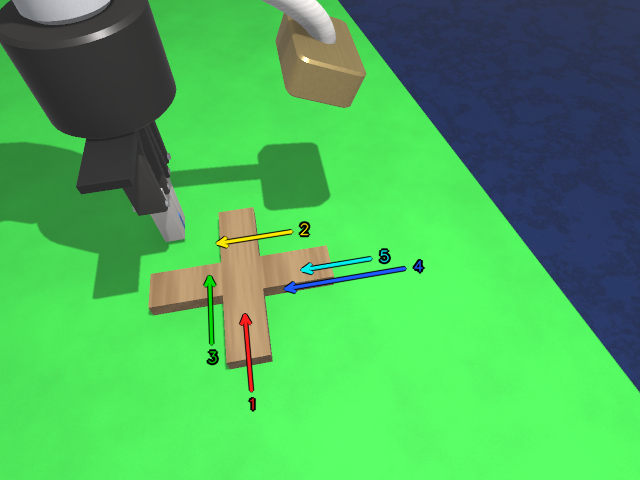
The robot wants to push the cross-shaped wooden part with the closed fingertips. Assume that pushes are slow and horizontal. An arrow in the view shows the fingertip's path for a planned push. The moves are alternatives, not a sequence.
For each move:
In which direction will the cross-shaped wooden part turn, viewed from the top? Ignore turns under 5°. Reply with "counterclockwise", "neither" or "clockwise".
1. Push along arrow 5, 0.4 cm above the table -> neither
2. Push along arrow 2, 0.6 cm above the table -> counterclockwise
